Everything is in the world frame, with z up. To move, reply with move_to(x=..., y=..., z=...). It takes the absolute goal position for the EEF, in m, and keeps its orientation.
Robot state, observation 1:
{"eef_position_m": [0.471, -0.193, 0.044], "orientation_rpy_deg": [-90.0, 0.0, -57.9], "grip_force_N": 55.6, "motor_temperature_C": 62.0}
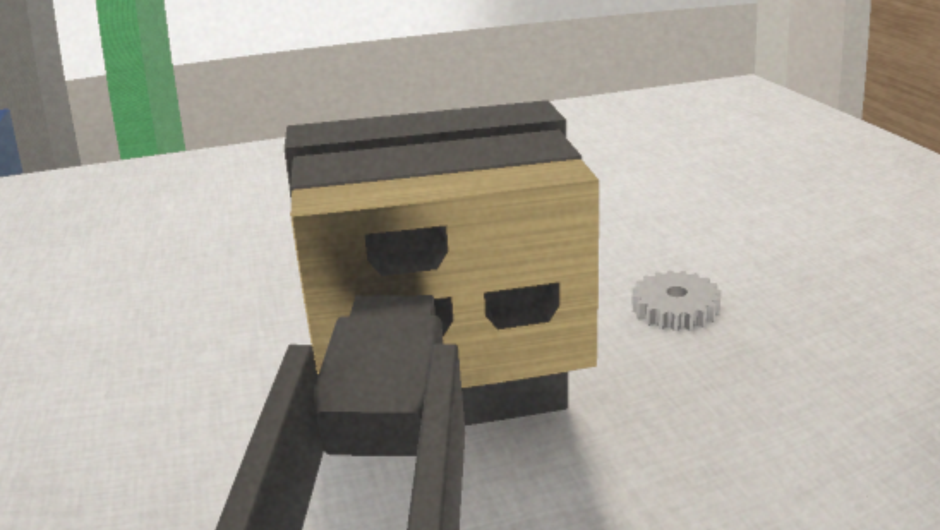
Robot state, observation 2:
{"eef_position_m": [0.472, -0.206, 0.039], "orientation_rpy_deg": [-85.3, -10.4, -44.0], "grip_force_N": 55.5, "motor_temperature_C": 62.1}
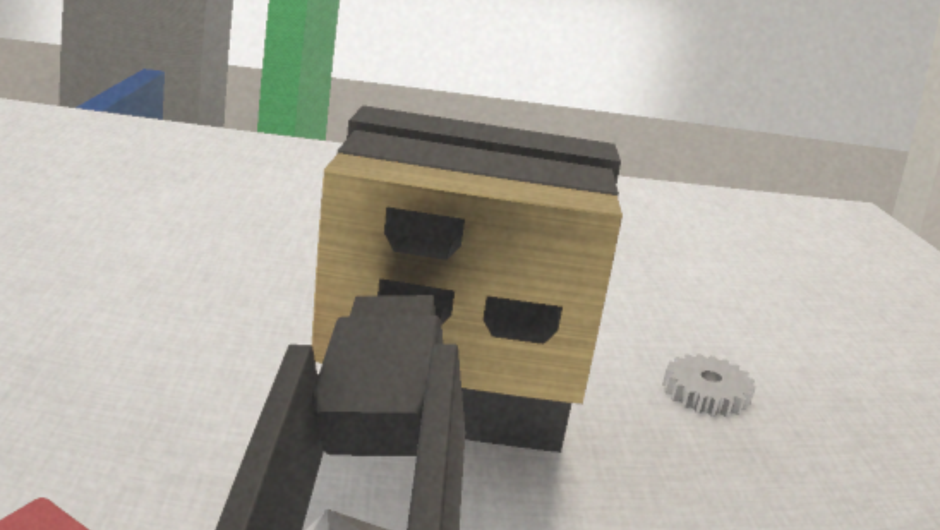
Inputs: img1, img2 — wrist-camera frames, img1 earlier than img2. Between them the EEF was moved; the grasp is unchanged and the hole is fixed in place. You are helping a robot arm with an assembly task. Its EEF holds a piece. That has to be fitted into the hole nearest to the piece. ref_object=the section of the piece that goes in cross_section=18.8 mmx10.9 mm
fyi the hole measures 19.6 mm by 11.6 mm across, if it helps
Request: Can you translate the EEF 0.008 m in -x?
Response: move_to(x=0.464, y=-0.206, z=0.039)
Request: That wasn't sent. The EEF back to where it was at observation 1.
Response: move_to(x=0.471, y=-0.193, z=0.044)
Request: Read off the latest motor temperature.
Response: 62.1 C
